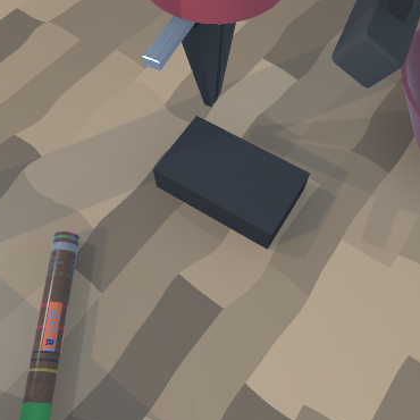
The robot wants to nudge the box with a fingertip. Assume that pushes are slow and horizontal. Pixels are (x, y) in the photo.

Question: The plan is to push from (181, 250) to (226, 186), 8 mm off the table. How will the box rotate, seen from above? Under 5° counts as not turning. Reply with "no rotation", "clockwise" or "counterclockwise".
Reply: no rotation

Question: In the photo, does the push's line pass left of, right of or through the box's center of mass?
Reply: Through it

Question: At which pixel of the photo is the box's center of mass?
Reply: (230, 180)

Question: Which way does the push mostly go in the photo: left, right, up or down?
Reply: up
